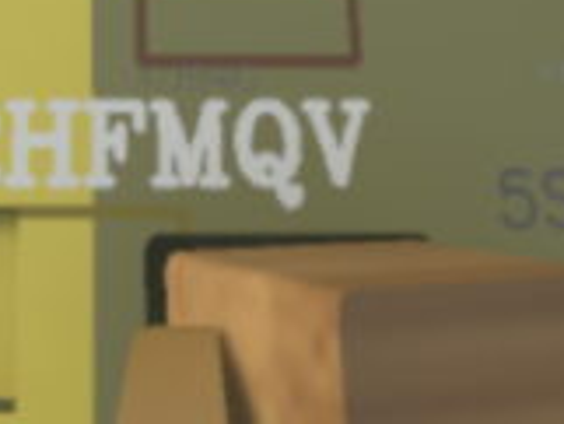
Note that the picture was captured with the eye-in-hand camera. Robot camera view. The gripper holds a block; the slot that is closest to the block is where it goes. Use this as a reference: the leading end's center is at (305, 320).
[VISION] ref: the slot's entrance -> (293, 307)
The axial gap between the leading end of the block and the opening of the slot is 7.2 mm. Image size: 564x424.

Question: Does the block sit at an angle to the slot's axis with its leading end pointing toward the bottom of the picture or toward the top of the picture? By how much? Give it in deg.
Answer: 1° down
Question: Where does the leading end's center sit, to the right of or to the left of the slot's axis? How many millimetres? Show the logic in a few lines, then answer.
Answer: Leading end at (305, 320), slot at (293, 307)
Gap along the axis ≈ 7.2 mm
Pushed straight in, it lands at (294, 308)
Its miss has a component of 0.6 px right
Scale that way ≈ 9.73 px/mm
Offset = 0.6 / 9.73 = 0.1 mm
So: 0.1 mm right
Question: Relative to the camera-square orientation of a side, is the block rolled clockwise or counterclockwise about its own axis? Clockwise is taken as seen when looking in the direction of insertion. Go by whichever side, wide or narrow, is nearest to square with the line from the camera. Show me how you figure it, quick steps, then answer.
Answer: Across its leading end, its midline runs from (300, 245) to (310, 398)
Square to the camera, that would run from (315, 247) to (295, 397)
So it's rolled about 15° counterclockwise
So: Counterclockwise
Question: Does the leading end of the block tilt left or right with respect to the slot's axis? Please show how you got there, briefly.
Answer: Leading end at (305, 320)
20 mm back along its center line: (433, 355)
If it were straight, that would be at (345, 365)
The difference has a component of 92.7 px right
At about 12.02 px/mm, that's 92.7 / 12.02 = 7.7 mm
Its back end leans asin(7.7 / 20) = 23° that way, so its leading end points left
So: Left
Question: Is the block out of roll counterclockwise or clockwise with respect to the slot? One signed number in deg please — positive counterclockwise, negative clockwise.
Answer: 0
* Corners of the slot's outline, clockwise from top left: (143, 232), (435, 232), (449, 385), (145, 385)
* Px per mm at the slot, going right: 9.7
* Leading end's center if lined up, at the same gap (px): (304, 320)
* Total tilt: 23°
